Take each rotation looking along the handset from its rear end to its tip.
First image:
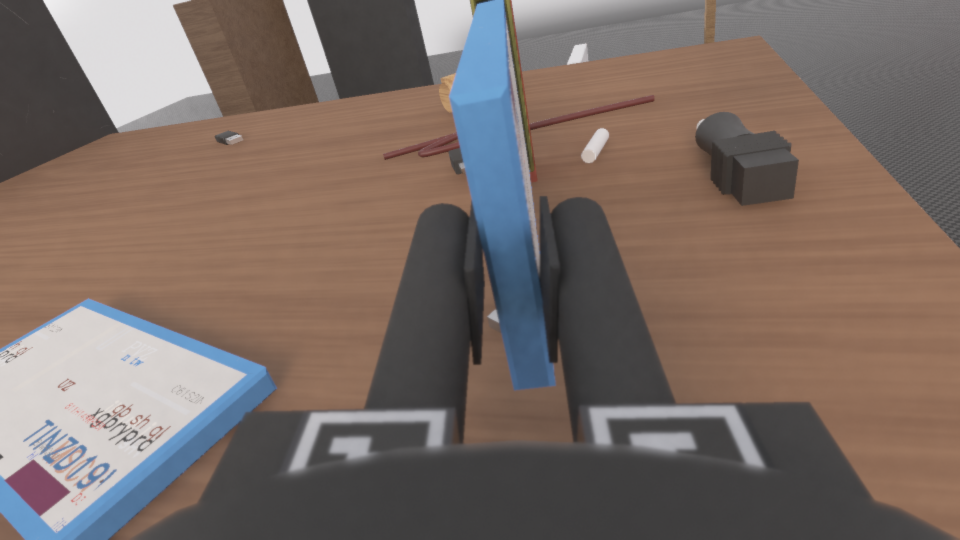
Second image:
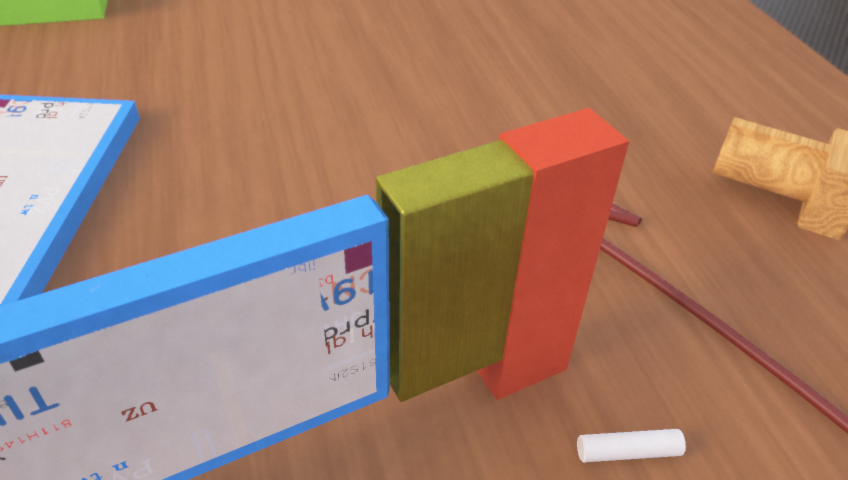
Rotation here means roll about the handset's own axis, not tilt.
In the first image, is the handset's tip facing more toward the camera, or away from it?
Away

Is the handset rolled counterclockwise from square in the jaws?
Yes
